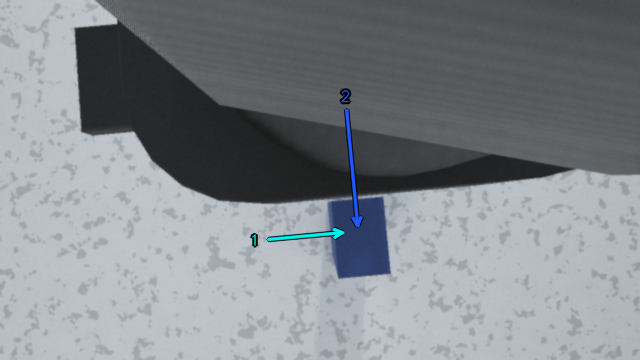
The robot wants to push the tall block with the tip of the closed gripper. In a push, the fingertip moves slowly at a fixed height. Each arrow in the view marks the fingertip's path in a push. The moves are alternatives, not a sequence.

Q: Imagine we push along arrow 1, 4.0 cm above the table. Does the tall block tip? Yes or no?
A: Yes

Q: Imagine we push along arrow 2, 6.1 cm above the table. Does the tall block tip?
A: Yes.
